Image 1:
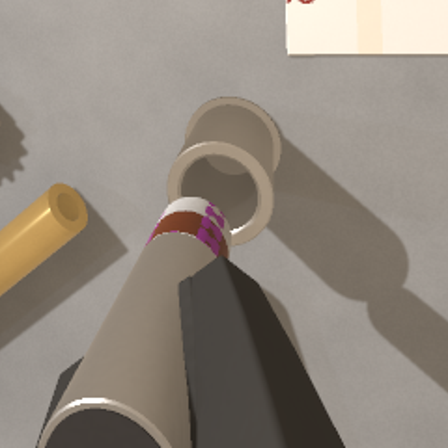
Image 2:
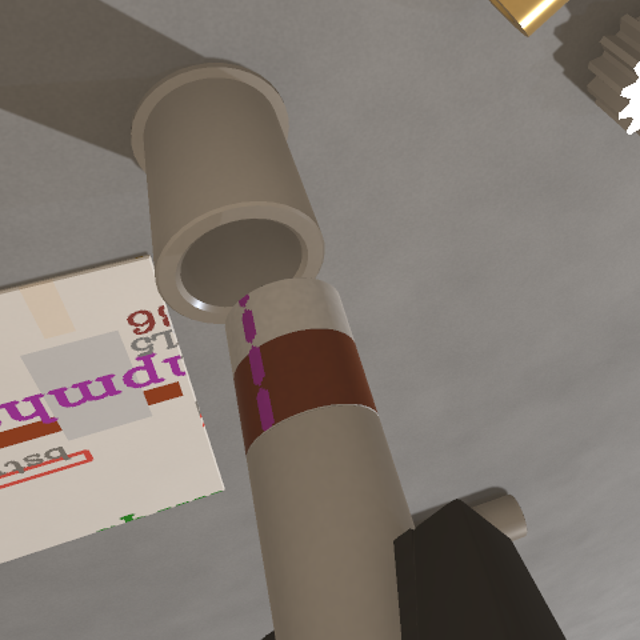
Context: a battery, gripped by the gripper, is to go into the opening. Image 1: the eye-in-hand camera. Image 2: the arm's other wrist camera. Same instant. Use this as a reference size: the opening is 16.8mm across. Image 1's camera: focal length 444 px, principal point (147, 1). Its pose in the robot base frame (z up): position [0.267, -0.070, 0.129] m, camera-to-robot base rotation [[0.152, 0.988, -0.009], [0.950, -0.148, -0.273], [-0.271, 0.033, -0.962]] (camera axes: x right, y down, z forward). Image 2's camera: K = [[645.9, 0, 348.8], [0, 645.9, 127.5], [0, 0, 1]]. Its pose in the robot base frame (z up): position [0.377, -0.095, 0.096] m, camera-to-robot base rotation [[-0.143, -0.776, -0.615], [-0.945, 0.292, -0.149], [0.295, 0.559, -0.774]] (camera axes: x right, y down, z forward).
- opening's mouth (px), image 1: (218, 194)
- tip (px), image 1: (194, 233)
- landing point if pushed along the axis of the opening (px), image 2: (265, 248)
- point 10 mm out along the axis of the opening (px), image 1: (212, 217)

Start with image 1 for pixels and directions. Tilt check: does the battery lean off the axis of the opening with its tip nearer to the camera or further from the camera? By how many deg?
5.3 deg further

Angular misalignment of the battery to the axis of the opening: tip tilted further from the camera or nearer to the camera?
further

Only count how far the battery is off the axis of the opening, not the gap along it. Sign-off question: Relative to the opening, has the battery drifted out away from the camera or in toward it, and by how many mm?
Out away from the camera, 3.7 mm

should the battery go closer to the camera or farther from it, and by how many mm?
closer to the camera, 3.7 mm
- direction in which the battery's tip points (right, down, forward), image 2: [-0.28, -0.63, 0.72]
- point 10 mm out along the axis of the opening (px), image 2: (257, 326)
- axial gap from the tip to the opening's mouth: 11.2 mm
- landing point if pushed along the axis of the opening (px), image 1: (203, 206)
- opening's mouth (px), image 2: (243, 268)
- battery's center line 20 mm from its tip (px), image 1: (174, 291)
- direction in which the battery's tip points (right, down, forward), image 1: [0.25, 0.06, 0.97]
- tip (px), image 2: (283, 312)

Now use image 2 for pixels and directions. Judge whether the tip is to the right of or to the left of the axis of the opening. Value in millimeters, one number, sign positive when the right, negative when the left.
3.5

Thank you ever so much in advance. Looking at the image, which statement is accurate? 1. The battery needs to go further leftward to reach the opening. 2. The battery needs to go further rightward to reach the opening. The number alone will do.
1
